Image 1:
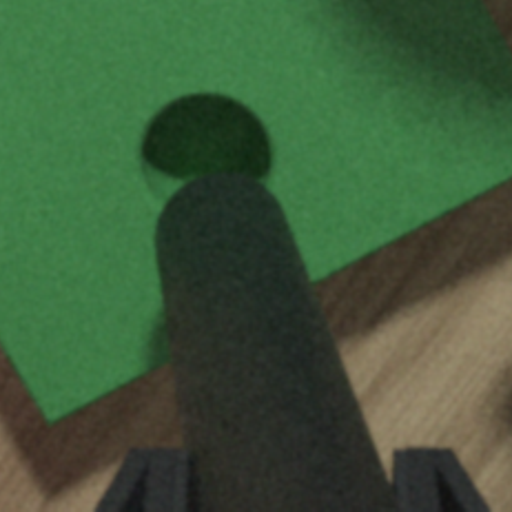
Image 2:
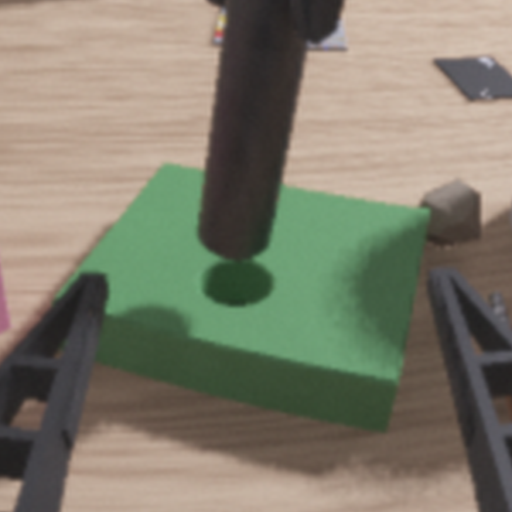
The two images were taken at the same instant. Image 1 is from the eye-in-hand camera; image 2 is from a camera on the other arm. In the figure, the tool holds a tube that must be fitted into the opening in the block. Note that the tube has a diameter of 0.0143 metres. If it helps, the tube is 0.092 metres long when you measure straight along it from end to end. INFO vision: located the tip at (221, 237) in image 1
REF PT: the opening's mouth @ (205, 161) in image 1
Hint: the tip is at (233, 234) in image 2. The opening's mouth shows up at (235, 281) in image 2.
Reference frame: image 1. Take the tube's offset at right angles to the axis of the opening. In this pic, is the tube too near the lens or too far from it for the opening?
Too far
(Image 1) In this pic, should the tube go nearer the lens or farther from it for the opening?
Nearer
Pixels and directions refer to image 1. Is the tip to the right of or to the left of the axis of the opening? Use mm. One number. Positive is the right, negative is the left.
2.7
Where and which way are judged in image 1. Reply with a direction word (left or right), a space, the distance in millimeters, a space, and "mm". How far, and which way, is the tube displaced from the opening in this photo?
right 2.7 mm
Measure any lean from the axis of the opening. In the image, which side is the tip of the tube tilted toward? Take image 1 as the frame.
Left
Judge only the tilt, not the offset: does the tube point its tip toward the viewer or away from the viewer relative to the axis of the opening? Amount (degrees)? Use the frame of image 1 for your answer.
Away, 1 deg
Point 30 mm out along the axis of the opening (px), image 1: (191, 262)
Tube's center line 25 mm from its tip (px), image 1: (248, 338)
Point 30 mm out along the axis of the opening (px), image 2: (240, 157)
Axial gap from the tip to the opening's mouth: 15.1 mm
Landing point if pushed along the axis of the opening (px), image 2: (231, 293)
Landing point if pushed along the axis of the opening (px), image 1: (226, 189)
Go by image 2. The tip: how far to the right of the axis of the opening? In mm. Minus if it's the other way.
-0.7
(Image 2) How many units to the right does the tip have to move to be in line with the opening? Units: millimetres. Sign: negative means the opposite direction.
0.7
